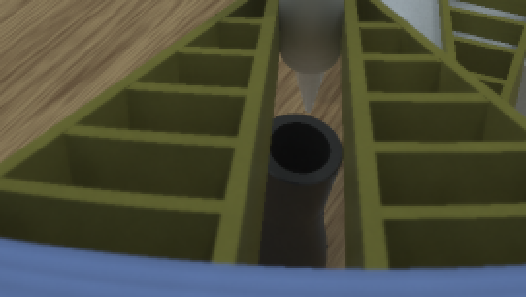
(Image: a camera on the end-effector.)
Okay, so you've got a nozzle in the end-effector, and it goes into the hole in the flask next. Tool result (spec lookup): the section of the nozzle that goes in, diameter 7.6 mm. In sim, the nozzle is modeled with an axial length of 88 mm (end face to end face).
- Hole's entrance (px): (299, 147)
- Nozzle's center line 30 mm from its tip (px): (311, 14)
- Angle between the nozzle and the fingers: 67°
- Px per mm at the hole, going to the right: 4.6
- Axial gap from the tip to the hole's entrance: 11 mm
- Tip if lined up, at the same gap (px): (308, 118)
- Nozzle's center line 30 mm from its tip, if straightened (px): (336, 9)
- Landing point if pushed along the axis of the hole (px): (300, 138)
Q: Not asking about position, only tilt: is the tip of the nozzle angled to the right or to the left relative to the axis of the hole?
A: Right
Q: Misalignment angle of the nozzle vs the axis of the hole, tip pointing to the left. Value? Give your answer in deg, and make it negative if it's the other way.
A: -8
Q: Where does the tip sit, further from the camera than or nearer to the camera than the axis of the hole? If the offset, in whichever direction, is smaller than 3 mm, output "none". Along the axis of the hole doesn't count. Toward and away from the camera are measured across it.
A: none
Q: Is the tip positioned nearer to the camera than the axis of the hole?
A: No
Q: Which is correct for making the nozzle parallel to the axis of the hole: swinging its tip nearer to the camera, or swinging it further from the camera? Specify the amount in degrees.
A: Nearer, 5°
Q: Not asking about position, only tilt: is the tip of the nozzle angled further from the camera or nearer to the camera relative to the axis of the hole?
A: Further
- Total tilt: 9°
